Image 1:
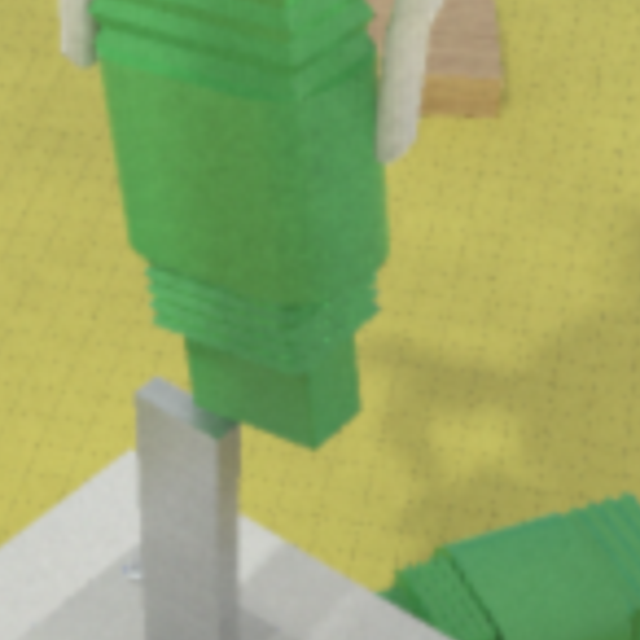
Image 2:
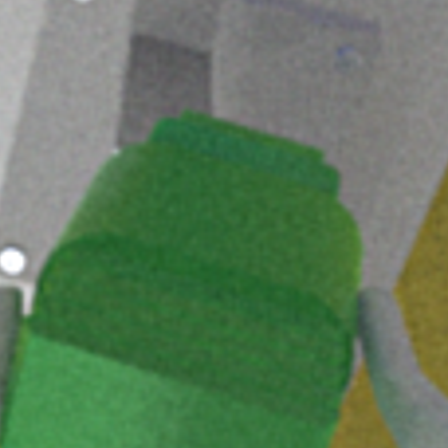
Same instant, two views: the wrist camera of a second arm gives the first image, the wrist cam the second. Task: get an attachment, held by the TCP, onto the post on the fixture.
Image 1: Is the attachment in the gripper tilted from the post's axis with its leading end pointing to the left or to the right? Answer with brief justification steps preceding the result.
Leading end at [277, 408]
50 mm back along its center line: [239, 89]
If it were straight, that would be at [284, 109]
The difference has a component of 44.9 px to the left
At about 7.93 px/mm, that's 44.9 / 7.93 = 5.7 mm
Its rear end leans asin(5.7 / 50) = 7° that way, so its leading end points to the right
So: right

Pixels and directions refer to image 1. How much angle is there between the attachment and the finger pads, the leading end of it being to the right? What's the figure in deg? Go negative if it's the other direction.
11

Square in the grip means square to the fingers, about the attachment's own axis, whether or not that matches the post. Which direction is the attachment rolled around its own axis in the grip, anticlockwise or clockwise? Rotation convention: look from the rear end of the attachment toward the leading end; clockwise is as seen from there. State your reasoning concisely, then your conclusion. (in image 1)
Across its leading end, its midline runs from [216, 385] to [340, 432]
Square in the fingers, that would run from [206, 395] to [349, 421]
So it's rolled about 14° clockwise
So: clockwise

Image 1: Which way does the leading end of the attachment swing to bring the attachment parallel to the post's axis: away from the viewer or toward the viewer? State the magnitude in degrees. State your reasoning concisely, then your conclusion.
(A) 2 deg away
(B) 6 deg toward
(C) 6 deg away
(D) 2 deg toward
If it were straight, the attachment would be seen about 49° from end-on
It's seen about 55° from end-on
Its rear end leans 55 - 49 = 6° away from the viewer, so its leading end points toward the viewer
So: C

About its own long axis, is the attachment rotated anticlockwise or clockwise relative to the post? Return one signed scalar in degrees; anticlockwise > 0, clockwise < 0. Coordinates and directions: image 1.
2

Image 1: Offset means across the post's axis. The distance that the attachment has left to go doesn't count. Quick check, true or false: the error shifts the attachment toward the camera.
True
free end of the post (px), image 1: [187, 407]
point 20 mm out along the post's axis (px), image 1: [185, 298]
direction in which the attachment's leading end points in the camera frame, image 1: [0.05, 0.78, 0.63]
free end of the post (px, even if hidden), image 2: [161, 177]
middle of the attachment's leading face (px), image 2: [243, 162]
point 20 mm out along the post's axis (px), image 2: [157, 237]
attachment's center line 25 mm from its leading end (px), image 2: [222, 231]
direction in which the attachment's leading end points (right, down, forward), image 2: [0.21, -0.43, 0.88]
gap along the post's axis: 1.9 mm
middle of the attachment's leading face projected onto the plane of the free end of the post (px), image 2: [243, 157]
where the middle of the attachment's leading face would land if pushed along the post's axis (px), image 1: [276, 418]

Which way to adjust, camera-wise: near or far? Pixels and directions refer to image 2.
Far.

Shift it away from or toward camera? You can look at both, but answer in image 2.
Away
